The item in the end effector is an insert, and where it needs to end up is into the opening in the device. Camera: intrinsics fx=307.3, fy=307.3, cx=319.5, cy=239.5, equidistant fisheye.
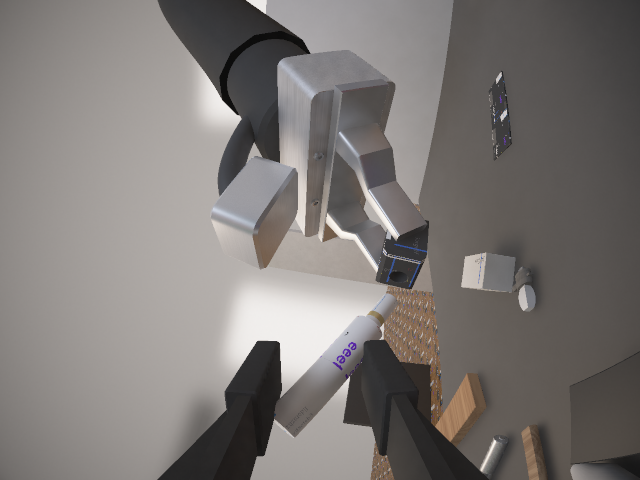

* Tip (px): (390, 299)
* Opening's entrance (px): (398, 277)
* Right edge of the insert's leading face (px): (398, 303)
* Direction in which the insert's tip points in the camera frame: [0.64, -0.54, 0.55]
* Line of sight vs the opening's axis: 55 deg
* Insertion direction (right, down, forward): [0.28, -0.74, 0.62]
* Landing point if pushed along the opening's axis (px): (394, 277)
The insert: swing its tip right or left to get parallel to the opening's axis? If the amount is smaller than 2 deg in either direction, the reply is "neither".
Left
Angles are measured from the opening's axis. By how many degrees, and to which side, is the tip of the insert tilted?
23° to the right
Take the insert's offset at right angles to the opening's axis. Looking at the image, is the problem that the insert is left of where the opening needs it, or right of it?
It's left of it.
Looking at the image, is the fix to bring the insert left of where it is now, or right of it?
The fix is to bring it right.
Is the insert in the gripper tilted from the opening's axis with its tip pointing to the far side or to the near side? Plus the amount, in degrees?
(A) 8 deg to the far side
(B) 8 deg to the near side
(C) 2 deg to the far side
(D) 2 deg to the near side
A
